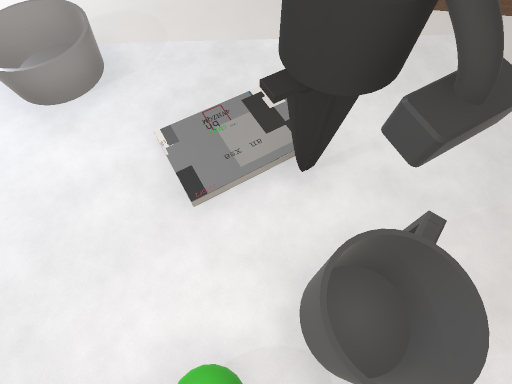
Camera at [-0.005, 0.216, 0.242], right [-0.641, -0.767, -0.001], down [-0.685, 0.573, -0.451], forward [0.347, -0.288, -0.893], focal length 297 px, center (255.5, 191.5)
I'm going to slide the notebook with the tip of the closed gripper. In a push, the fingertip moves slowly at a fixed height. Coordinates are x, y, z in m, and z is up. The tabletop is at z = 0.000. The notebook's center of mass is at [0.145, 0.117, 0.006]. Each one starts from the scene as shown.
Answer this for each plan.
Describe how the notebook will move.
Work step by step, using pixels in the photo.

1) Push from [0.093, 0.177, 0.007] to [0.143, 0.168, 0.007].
Center of mass: [236, 138]
Path: [218, 210] to [194, 167]
Looking along the push, its line passes 0.050 m left of the center of mass.
Pushing on the left turns it clockwise.
Answer: It slides, and turns clockwise by about 20° (seen from above).

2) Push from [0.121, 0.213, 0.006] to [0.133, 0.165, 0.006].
Center of mass: [236, 138]
Path: [166, 213] to [203, 173]
The line of the push goes through the center of mass.
That leaves almost no lever to turn it.
Answer: It slides along with almost no turn.

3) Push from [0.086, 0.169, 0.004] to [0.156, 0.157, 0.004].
Center of mass: [236, 138]
Path: [230, 212] to [196, 153]
Looking along the push, its line passes 0.041 m left of the center of mass.
Pushing on the left turns it clockwise.
Answer: It slides, and turns clockwise by about 30° (seen from above).

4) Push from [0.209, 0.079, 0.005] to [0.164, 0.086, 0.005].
Center of mass: [236, 138]
Path: [227, 84] to [248, 112]
Looking along the push, its line passes 0.027 m left of the center of mass.
Pushing on the left turns it clockwise.
Answer: It slides, and turns clockwise by about 10° (seen from above).

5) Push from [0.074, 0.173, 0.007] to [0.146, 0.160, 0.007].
Center of mass: [236, 138]
Path: [236, 224] to [198, 160]
Looking along the push, its line passes 0.043 m left of the center of mass.
Pushing on the left turns it clockwise.
Answer: It slides, and turns clockwise by about 20° (seen from above).
